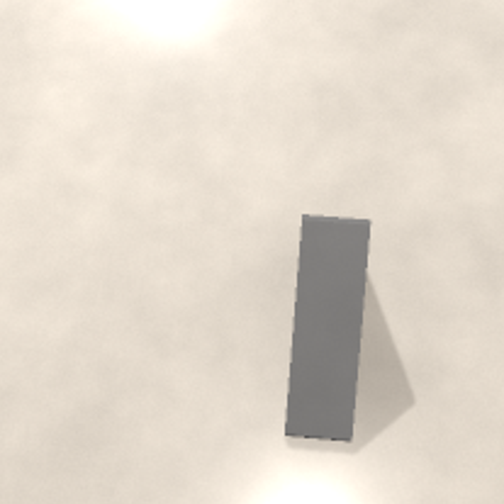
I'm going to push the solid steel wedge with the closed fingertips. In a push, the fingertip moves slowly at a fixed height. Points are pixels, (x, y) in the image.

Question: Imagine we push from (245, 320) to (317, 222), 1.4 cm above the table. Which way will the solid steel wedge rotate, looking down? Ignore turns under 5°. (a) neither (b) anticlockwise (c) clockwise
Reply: c
